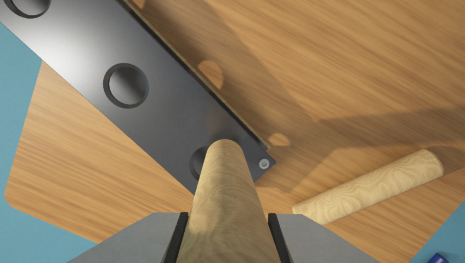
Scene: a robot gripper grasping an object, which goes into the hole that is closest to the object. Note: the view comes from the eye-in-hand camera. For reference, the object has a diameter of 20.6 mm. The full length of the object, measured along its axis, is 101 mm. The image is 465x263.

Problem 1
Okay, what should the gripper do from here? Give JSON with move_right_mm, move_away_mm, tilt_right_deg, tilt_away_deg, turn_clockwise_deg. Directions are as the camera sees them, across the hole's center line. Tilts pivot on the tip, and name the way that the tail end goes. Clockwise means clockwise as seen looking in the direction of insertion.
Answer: {"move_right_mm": -8.1, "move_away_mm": 9.4, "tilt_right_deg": 0, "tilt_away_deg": 5, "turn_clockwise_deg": 0}

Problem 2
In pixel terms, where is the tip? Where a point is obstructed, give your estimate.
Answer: [224, 156]

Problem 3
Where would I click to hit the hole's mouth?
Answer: [210, 165]

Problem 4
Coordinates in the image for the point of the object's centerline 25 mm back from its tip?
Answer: [225, 169]

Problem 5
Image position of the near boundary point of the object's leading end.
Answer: [225, 142]

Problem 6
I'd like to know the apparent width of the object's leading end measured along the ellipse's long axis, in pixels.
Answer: 30

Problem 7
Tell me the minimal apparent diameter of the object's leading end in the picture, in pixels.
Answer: 29

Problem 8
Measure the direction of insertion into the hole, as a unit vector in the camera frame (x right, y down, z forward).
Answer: [-0.04, -0.23, 0.97]

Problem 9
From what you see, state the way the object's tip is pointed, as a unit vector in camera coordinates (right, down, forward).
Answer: [-0.04, -0.14, 0.99]

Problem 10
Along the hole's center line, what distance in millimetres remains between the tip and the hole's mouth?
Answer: 11 mm

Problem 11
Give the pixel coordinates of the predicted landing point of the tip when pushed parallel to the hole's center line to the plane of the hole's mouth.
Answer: [224, 151]

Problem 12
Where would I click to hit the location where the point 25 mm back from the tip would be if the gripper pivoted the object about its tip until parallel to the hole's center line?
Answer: [225, 174]
